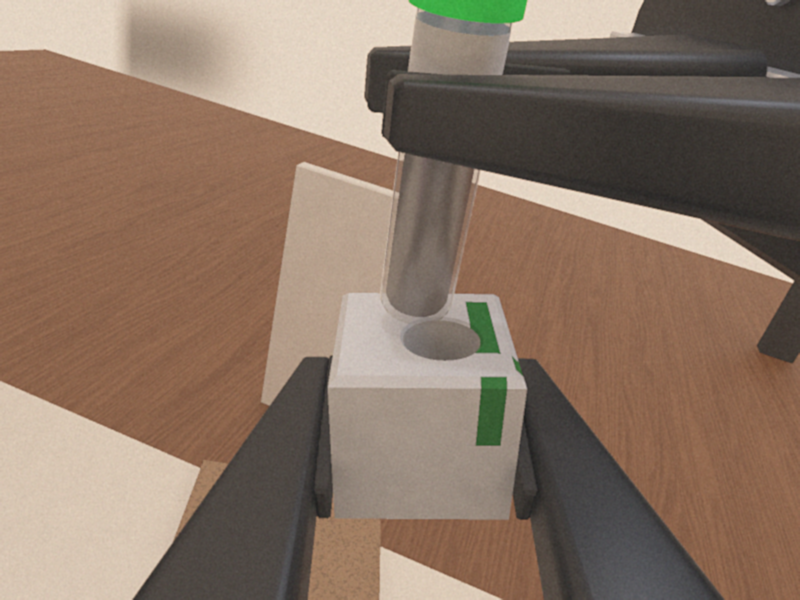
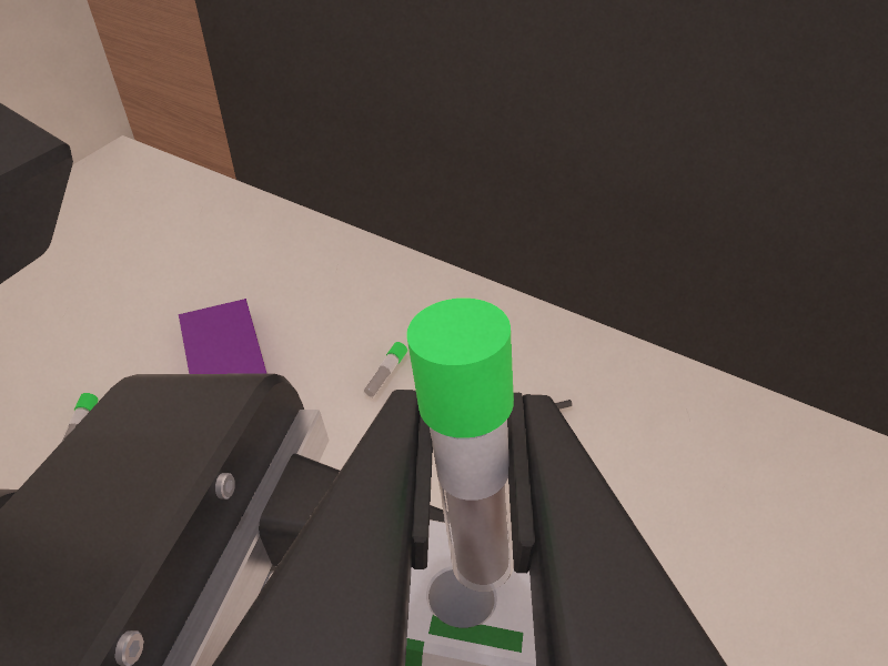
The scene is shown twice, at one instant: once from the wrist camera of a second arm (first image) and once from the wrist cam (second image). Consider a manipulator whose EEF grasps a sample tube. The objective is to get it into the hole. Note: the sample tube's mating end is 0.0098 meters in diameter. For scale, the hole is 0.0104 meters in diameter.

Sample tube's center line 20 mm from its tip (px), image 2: [475, 487]
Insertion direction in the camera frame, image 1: [-0.01, 0.88, 0.48]

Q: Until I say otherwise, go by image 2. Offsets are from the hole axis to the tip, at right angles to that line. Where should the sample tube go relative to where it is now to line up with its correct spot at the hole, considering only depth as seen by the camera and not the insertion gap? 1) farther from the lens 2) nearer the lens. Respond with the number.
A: 2

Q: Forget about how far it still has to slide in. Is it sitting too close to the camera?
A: No
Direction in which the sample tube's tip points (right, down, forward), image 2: [0.09, 0.76, 0.64]
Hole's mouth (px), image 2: [461, 595]
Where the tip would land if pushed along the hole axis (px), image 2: [481, 579]
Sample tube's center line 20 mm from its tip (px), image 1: [438, 167]

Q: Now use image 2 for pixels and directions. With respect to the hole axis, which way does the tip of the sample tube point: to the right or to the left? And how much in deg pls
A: 7.7° right
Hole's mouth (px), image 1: [441, 337]
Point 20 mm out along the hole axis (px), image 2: [471, 511]
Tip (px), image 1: [414, 304]
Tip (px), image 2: [483, 565]
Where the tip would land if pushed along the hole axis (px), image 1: [414, 326]
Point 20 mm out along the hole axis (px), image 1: [449, 194]
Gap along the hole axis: 3.5 mm

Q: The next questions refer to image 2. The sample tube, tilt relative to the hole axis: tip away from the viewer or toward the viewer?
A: Away

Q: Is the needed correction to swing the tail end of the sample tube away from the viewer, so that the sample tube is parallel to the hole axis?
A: Yes

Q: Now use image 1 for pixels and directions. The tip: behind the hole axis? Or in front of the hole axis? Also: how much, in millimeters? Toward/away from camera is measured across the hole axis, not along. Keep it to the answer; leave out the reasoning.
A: 2.4 mm behind

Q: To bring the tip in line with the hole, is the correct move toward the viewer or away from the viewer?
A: Toward
